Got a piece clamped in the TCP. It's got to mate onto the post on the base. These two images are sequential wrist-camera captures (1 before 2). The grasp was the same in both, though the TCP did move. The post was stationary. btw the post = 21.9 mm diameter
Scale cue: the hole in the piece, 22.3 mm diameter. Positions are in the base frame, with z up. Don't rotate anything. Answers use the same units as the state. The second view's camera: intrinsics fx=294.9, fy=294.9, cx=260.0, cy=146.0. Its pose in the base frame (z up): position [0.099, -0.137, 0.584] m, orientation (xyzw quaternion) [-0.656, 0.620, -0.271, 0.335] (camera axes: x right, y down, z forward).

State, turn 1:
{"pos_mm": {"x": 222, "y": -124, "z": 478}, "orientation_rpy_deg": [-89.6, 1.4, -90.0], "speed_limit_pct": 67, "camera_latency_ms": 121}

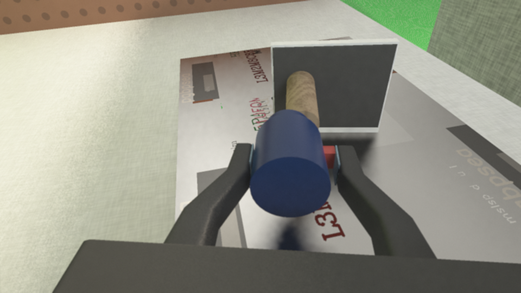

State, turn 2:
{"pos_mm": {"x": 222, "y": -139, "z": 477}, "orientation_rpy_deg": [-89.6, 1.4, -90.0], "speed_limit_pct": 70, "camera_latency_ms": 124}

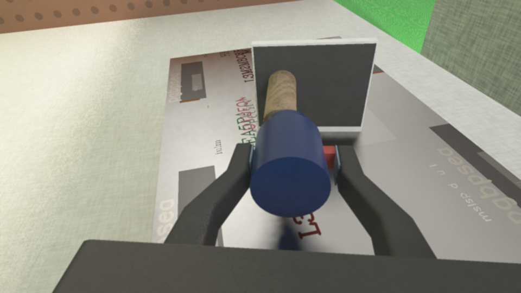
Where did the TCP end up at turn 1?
{"x": 222, "y": -124, "z": 478}
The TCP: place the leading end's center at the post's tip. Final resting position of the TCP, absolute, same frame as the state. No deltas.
{"x": 229, "y": -134, "z": 477}
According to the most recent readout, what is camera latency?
124 ms
